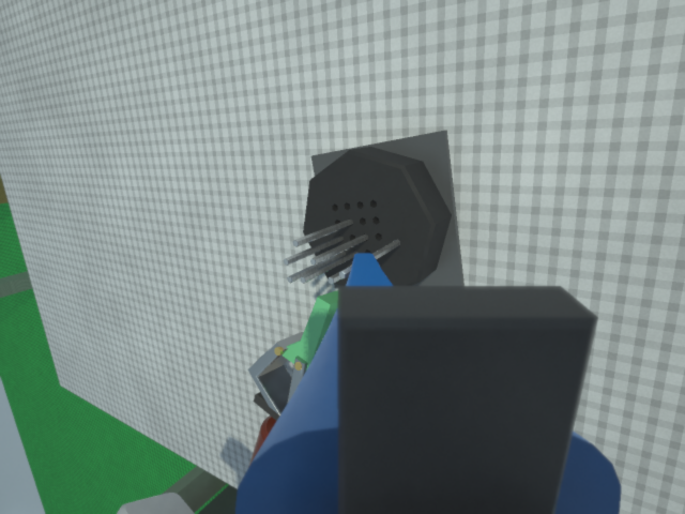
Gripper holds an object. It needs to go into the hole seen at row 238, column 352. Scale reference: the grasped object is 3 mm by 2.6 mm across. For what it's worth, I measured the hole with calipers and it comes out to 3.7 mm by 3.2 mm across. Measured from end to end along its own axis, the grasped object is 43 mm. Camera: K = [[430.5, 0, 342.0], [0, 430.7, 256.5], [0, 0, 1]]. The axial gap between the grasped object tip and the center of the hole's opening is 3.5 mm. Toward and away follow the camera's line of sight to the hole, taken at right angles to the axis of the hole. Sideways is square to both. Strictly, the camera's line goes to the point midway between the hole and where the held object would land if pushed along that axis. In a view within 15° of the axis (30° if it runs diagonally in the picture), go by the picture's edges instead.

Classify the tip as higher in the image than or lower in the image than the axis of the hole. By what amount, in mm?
10.5 mm lower

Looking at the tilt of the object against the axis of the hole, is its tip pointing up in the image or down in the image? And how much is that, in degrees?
1° up

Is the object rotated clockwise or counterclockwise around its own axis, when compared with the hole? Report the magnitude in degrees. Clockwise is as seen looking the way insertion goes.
Hard to tell from this view: somewhere between 41° clockwise and 6° counterclockwise. I'd look again from closer, or from another side.

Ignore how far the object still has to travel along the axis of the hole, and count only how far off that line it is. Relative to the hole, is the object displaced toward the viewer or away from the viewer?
Toward the viewer

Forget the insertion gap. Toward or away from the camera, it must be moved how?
Away from the camera

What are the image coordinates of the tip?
(397, 242)

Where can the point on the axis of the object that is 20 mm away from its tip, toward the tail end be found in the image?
(374, 256)

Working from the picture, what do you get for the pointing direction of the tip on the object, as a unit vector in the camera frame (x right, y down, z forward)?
[0.55, -0.29, 0.78]

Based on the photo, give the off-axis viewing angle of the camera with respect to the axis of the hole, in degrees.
36

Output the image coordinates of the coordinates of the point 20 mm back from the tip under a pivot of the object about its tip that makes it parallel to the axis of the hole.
(374, 255)

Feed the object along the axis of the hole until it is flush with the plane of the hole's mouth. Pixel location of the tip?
(401, 240)

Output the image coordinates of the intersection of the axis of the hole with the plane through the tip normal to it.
(348, 240)
